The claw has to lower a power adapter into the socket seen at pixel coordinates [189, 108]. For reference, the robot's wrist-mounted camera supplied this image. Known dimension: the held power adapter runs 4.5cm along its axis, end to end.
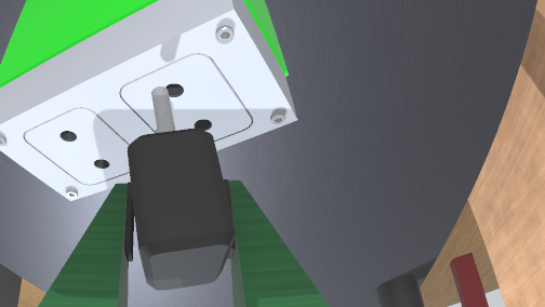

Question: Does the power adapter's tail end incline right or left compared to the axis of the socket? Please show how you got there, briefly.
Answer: Leading end at (160, 111)
30 mm back along its center line: (177, 211)
If it were straight, that would be at (160, 206)
The difference has a component of 16.2 px right
At about 4.2 px/mm, that's 16.2 / 4.2 = 3.9 mm
Its tail end leans asin(3.9 / 30) = 7° that way, so its leading end points left
Final answer: Right

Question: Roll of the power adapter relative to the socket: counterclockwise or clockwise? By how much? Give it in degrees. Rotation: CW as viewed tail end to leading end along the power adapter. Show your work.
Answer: Across its leading end, its midline runs from (153, 112) to (167, 110)
Matched to the socket, that would run from (154, 114) to (166, 108)
So it's rolled about 30° clockwise
Final answer: Clockwise, 30 degrees

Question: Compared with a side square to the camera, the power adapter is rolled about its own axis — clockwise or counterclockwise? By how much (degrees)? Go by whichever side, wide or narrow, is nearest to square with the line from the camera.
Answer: Clockwise, 4 degrees

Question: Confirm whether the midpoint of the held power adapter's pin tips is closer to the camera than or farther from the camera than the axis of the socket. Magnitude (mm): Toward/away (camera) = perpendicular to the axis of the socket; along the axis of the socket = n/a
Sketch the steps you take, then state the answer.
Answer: Leading end at (160, 111), socket at (189, 108)
Gap along the axis ≈ 12.0 mm
Pushed straight in, it lands at (160, 81)
Its miss has a component of 27.8 px closer to the camera
Scale that way ≈ 2.29 px/mm
Offset = 27.8 / 2.29 = 12.1 mm
Final answer: Closer, 12.1 mm

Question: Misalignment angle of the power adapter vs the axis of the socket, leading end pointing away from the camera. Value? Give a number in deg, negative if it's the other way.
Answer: -7

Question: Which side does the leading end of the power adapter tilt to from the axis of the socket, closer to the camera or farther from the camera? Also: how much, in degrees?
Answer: Closer, 7 degrees

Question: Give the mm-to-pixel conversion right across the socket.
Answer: 3.2

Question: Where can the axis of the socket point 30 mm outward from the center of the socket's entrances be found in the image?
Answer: (193, 189)

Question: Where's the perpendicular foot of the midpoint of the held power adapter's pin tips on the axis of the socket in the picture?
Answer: (191, 138)

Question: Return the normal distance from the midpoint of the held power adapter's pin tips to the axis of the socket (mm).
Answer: 14.9 mm
